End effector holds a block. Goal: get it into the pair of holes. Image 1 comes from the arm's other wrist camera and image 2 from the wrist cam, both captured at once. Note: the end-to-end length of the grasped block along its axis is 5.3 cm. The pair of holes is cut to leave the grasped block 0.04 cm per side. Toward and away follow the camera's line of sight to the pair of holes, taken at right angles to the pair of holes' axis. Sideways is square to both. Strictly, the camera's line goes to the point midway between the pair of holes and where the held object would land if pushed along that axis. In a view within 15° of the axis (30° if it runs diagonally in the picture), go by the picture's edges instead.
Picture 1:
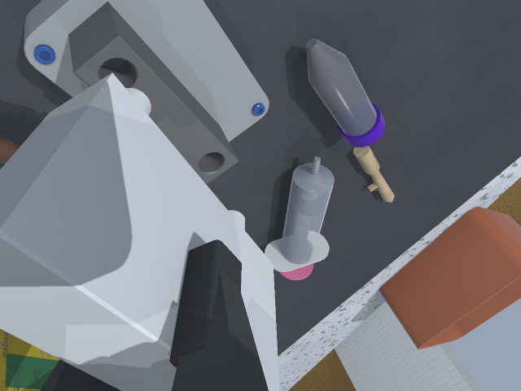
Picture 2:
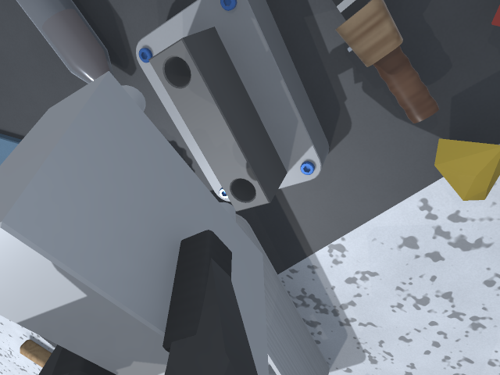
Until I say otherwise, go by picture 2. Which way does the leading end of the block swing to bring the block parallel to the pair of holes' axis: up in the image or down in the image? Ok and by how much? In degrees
down, 21°
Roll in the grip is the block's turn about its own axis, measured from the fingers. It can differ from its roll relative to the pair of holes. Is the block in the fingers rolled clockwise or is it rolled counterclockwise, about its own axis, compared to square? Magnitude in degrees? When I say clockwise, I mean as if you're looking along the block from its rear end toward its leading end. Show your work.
Across its leading end, its midline runs from x=118, y=86 to x=229, y=217
Square in the fingers, that would run from x=118, y=86 to x=229, y=217
So it's rolled about 0°
Final answer: 0°
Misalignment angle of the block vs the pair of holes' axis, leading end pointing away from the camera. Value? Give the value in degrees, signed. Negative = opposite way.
10
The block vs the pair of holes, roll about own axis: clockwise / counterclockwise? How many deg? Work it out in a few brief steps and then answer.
Across its leading end, its midline runs from x=118, y=86 to x=229, y=217
Matched to the pair of holes, that would run from x=116, y=87 to x=230, y=217
So it's rolled about 1° clockwise
Final answer: clockwise, 1°
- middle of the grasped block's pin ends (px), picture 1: x=188, y=168
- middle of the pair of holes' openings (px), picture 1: x=172, y=126
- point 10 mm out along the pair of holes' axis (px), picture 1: x=180, y=147
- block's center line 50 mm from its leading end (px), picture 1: x=148, y=350
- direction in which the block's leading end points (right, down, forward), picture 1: [-0.01, -0.65, 0.76]
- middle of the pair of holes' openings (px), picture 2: x=211, y=135
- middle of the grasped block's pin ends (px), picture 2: x=181, y=162
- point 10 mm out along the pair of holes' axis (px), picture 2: x=197, y=148
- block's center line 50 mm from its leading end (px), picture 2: x=143, y=337
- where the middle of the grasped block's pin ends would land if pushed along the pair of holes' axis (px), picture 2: x=211, y=135
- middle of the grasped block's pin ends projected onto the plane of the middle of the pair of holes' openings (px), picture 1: x=172, y=126
